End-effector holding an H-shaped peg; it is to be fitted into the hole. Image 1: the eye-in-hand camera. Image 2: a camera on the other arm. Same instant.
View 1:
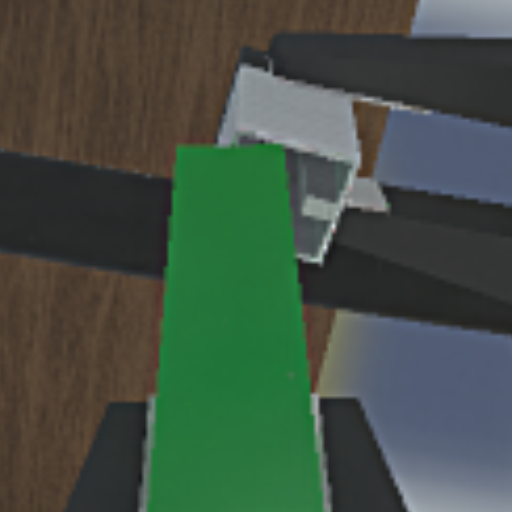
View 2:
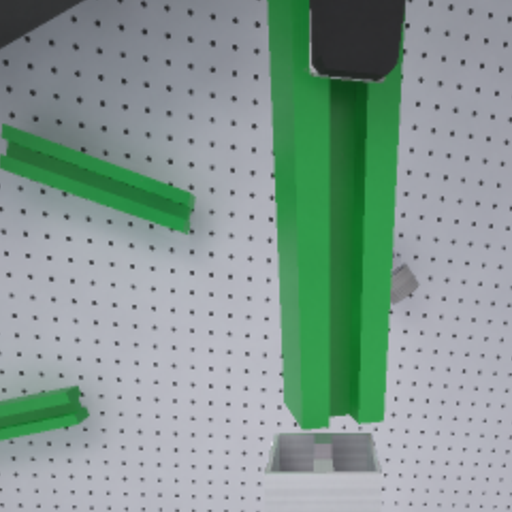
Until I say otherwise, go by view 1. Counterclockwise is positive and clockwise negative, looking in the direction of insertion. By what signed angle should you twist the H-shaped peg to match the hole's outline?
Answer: -15.7°
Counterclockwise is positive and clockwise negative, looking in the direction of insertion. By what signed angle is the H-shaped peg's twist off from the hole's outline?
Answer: +15.7°
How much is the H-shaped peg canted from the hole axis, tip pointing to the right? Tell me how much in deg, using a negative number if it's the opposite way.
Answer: -2.1
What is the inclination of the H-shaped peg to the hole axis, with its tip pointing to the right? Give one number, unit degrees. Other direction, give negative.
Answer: -2.1
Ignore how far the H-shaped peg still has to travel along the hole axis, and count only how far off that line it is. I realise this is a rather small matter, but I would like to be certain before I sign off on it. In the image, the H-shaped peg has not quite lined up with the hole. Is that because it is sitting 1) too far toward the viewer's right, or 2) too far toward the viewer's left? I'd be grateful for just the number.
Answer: 2
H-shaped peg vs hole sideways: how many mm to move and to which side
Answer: 10.3 mm, right
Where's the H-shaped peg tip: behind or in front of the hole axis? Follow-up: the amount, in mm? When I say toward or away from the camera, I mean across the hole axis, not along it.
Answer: in front, 5.1 mm
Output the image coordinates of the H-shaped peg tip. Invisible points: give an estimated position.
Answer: [230, 191]
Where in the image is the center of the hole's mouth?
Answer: [280, 198]
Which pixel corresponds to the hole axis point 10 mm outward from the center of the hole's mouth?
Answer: [281, 223]
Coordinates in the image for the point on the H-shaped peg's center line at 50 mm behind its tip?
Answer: [232, 350]
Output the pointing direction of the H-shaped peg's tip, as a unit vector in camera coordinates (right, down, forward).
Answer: [-0.02, -0.57, 0.82]
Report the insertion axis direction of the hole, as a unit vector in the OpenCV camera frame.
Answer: [0.02, -0.56, 0.83]
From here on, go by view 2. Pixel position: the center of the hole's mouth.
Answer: [323, 451]
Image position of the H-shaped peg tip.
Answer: [331, 411]
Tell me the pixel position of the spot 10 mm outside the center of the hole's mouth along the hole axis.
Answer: [323, 412]
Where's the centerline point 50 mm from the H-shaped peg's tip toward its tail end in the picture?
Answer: [332, 191]
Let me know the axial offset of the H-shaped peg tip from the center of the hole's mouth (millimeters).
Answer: 6.5 mm
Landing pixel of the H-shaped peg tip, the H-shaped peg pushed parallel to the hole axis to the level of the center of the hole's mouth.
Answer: [331, 435]
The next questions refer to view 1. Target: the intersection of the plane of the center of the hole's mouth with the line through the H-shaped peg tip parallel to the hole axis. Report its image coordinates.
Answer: [231, 176]
